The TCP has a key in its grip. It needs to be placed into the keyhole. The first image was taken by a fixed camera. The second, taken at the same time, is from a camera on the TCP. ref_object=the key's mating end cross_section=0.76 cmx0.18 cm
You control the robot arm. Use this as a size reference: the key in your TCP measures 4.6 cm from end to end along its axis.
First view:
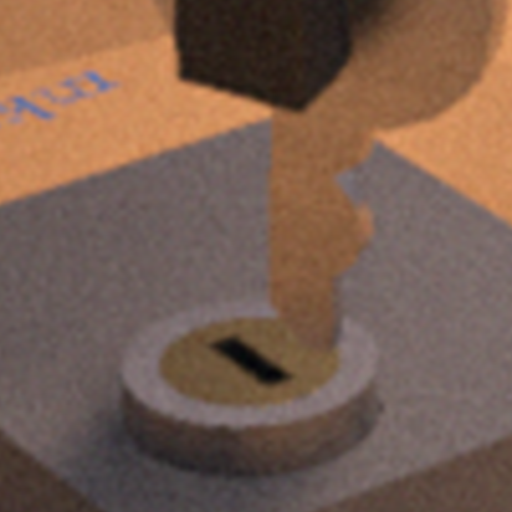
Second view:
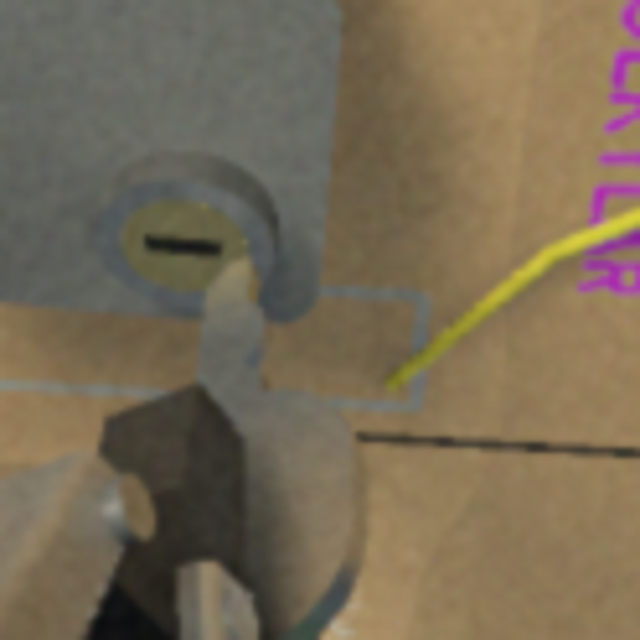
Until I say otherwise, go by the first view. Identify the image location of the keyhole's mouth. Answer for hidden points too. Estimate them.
(250, 361)
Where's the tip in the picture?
(321, 344)
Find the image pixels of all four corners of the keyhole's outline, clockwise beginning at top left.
(206, 345), (234, 335), (295, 378), (267, 388)
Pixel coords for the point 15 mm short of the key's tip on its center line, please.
(323, 163)
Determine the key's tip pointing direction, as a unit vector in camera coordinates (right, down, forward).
[-0.05, 0.91, 0.40]
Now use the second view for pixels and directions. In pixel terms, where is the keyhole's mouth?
(184, 246)
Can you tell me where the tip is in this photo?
(244, 265)
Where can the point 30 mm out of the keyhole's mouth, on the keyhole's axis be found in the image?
(142, 481)
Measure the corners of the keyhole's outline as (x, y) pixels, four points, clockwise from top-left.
(145, 234), (223, 241), (223, 258), (145, 251)
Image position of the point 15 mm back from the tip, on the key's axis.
(234, 377)
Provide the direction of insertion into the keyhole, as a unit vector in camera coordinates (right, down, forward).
[0.09, -0.66, 0.74]
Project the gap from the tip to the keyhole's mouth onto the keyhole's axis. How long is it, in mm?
4 mm
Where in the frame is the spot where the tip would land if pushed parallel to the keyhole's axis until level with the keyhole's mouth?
(248, 239)
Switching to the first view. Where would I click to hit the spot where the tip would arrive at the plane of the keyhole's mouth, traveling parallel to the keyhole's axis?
(322, 389)
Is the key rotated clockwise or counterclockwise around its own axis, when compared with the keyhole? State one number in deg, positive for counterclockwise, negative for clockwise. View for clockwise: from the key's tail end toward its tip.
31
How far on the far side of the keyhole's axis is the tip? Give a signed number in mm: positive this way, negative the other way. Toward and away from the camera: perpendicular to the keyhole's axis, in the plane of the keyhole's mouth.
-5
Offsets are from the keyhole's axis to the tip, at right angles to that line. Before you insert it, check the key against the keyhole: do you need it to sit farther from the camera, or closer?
Farther
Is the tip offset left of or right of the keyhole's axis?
Right
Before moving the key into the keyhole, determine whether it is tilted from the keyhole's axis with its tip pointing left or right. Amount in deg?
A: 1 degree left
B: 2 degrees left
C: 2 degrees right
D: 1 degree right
B
